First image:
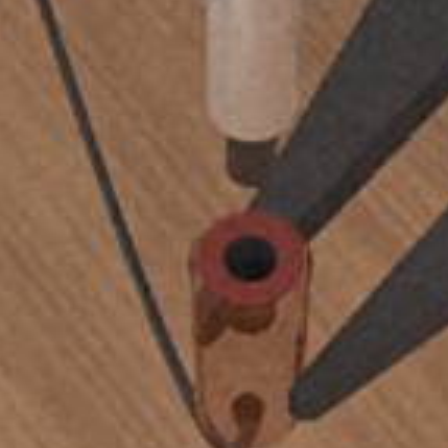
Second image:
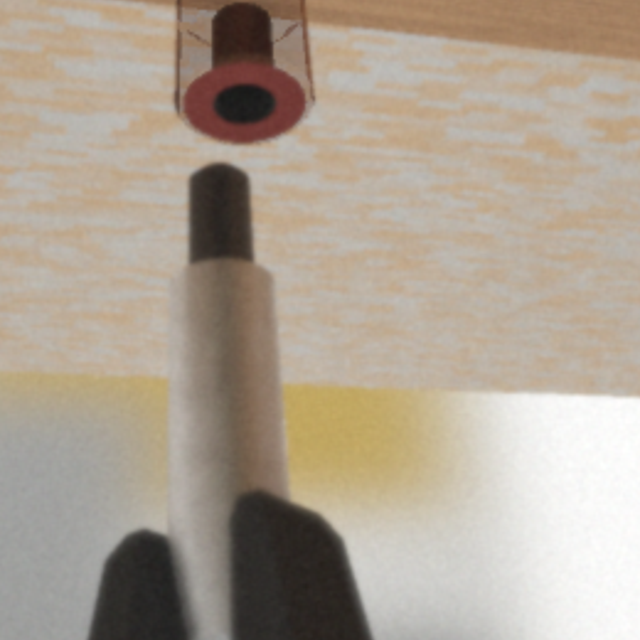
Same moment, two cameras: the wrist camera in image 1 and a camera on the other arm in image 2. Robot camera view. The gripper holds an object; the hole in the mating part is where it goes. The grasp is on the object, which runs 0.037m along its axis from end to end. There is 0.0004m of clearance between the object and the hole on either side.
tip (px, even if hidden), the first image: (251, 171)
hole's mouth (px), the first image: (250, 258)
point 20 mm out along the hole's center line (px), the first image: (252, 146)
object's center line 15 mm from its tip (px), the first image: (252, 80)
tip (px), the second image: (218, 175)
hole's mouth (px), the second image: (244, 104)
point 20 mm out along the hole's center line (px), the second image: (251, 285)
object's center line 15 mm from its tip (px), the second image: (223, 331)
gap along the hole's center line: 11 mm
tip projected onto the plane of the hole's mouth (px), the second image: (217, 84)
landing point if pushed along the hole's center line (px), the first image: (250, 228)
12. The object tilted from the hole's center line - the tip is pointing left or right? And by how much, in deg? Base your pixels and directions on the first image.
0.0 degrees
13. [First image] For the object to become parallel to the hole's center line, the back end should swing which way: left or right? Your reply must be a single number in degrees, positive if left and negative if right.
0.0
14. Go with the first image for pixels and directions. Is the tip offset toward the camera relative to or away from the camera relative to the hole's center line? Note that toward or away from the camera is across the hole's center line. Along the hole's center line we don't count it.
away
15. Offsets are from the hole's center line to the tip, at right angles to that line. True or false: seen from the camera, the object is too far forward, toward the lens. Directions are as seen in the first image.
False
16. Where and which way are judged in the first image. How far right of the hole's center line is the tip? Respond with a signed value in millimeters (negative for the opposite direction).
0
